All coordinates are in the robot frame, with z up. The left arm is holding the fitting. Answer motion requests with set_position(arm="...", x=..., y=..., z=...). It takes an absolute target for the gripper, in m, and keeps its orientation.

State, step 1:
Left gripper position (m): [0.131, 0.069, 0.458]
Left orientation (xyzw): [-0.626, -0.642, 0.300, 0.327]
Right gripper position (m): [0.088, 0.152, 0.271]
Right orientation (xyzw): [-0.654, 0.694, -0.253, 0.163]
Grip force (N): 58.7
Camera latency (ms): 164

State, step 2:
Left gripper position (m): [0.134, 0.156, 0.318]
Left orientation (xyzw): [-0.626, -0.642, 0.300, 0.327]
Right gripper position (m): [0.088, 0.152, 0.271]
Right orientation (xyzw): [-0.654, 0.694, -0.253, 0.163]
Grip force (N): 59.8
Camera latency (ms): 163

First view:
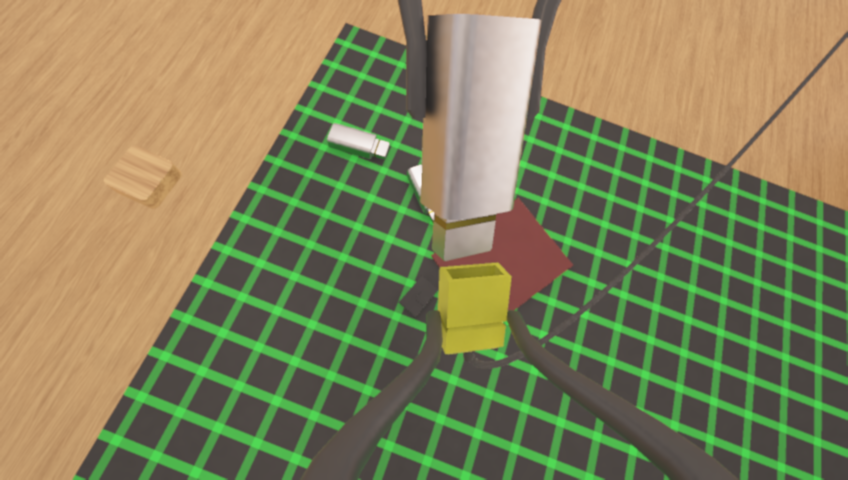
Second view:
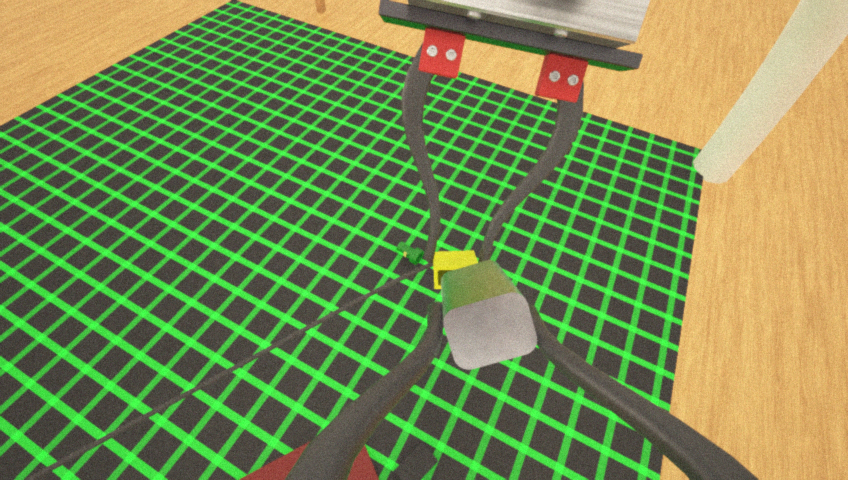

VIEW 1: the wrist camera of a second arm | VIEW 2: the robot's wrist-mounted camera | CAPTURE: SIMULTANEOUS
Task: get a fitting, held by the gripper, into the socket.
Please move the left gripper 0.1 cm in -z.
set_position(arm="left", x=0.134, y=0.156, z=0.317)
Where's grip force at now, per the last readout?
59.8 N
